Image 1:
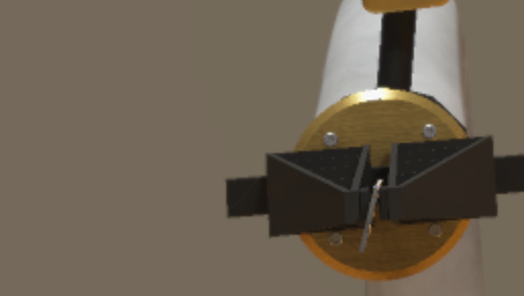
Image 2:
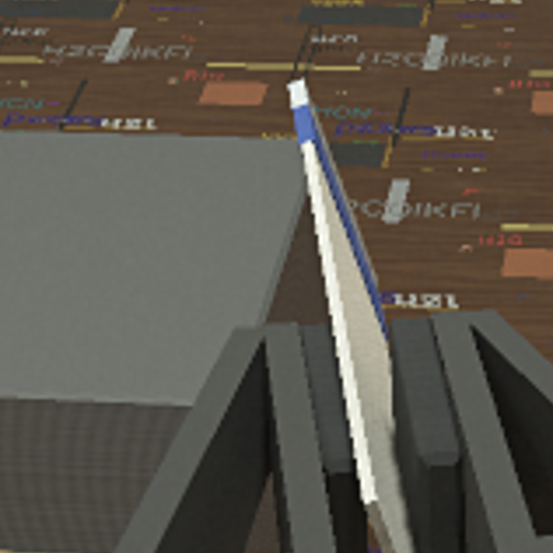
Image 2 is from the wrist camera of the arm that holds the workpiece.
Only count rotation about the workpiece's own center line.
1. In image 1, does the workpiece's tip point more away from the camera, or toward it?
Toward
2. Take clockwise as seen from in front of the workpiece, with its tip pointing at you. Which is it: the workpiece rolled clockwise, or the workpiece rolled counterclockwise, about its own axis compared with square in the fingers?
Clockwise
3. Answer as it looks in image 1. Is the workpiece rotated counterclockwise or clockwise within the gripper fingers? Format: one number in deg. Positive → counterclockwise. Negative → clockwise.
-16.3
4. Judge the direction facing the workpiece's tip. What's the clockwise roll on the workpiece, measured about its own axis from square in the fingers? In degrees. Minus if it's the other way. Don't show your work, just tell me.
+16.3
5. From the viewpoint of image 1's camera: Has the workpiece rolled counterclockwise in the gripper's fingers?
No
